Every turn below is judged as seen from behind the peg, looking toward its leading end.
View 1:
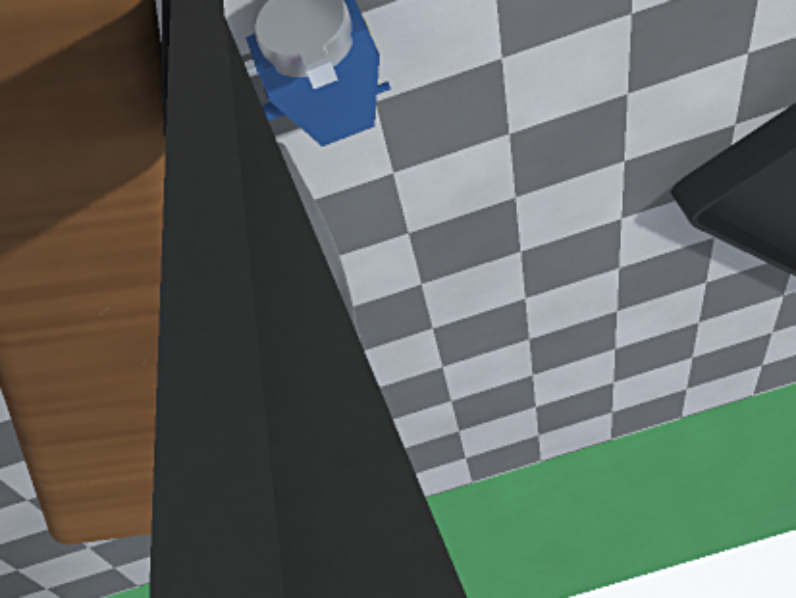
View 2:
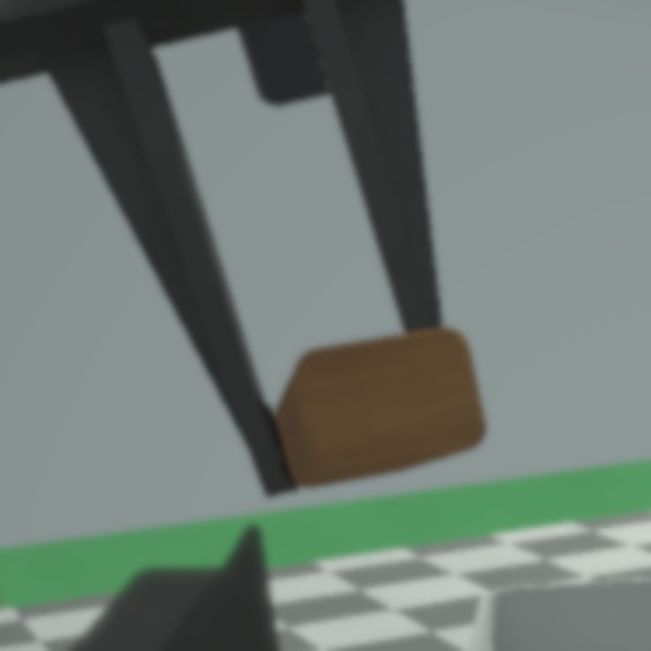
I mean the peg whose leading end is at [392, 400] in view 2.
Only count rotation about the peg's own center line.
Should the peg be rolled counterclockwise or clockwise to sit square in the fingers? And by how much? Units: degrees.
5.0 deg clockwise
